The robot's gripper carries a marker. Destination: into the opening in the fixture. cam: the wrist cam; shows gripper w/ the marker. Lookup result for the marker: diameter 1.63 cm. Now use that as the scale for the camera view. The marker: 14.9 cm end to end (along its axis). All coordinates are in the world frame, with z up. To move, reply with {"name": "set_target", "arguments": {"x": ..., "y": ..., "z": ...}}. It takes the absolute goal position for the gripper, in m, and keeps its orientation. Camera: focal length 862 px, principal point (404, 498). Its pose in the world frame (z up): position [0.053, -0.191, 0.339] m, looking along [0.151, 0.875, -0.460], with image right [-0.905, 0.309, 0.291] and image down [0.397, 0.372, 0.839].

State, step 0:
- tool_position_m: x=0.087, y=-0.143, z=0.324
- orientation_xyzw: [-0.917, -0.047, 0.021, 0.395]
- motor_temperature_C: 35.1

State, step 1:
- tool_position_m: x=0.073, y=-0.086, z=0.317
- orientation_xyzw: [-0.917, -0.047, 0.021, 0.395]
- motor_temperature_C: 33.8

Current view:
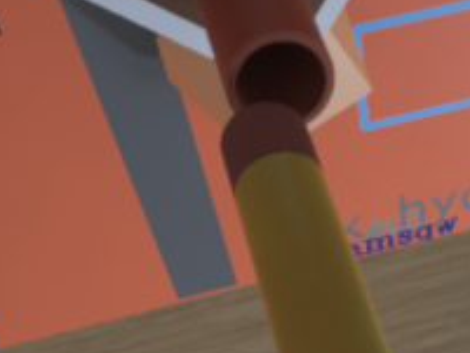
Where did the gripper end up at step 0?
x=0.087, y=-0.143, z=0.324

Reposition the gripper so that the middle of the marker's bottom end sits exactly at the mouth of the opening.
{"name": "set_target", "arguments": {"x": 0.066, "y": -0.088, "z": 0.309}}
